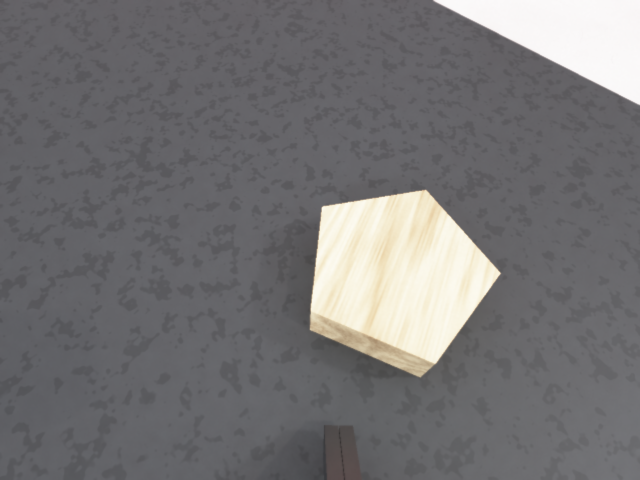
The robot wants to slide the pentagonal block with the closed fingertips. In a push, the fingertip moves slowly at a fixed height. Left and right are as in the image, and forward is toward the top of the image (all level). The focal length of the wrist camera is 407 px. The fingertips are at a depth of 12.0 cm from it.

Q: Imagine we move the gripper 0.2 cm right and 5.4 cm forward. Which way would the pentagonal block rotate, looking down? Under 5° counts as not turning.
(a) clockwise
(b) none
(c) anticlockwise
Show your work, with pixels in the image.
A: The push goes from (337, 439) to (339, 273).
In the image, it goes mostly up.
The center of mass is at (393, 274). Projected to the push's height, it's at (391, 279).
The push's line passes left of the center of mass.
Pushing up, left of the center of mass, turns it clockwise.
Answer: a
